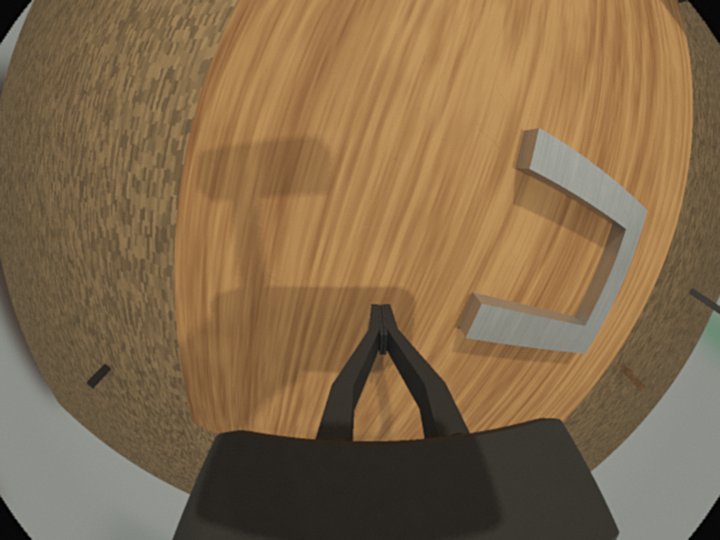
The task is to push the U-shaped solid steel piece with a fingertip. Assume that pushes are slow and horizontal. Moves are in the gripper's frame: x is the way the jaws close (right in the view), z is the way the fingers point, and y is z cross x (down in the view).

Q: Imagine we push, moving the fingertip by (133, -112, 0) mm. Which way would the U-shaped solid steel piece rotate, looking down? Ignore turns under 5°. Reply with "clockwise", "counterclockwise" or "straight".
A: clockwise

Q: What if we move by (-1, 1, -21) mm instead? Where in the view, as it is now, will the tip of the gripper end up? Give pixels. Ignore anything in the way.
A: (380, 332)

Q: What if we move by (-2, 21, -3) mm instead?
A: (376, 341)

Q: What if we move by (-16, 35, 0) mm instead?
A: (357, 354)

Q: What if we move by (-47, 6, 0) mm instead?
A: (312, 321)
